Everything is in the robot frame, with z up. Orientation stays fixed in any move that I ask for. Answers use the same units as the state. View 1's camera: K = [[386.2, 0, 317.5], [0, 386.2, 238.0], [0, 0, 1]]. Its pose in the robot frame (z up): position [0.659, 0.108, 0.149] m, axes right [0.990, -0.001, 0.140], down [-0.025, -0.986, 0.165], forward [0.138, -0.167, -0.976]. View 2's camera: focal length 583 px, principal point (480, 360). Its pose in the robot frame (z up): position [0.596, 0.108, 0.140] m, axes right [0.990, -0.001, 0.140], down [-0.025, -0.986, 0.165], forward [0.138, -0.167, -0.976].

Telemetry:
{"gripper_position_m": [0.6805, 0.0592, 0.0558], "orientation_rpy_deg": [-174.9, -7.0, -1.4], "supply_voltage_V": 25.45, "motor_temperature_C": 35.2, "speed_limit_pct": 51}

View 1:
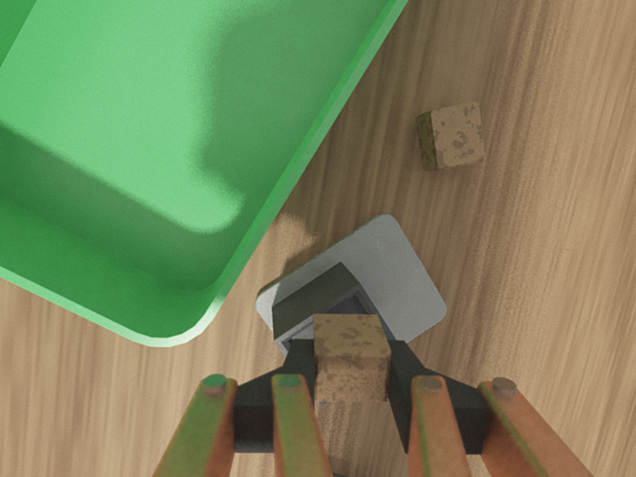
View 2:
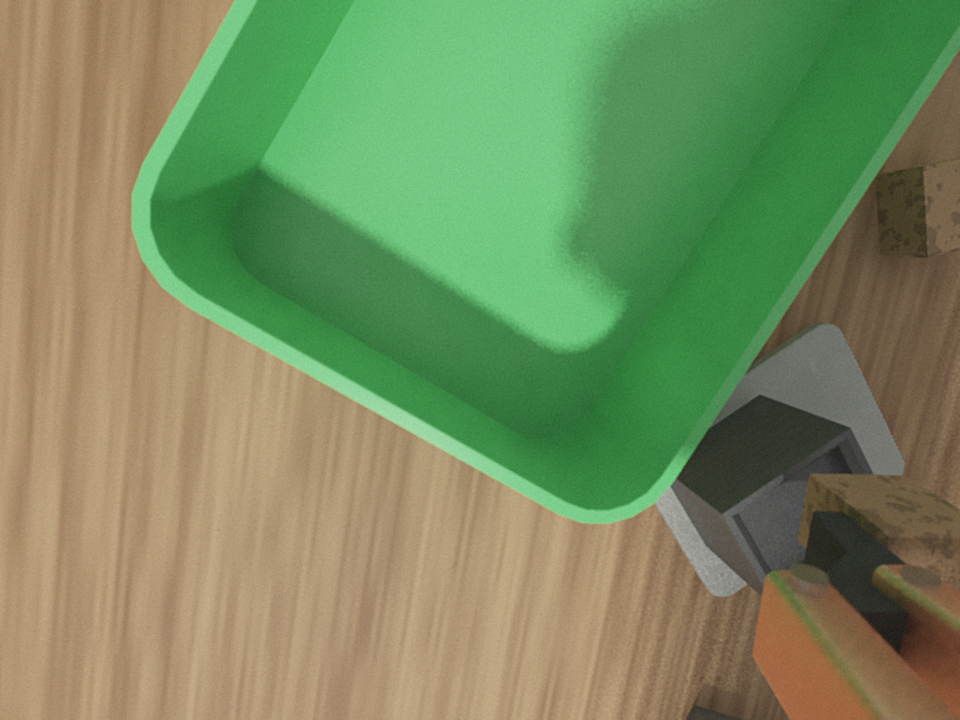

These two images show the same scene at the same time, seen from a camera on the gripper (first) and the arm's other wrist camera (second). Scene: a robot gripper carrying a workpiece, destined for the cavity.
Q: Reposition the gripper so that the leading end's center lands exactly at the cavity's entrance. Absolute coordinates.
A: [0.6812, 0.0513, 0.0467]
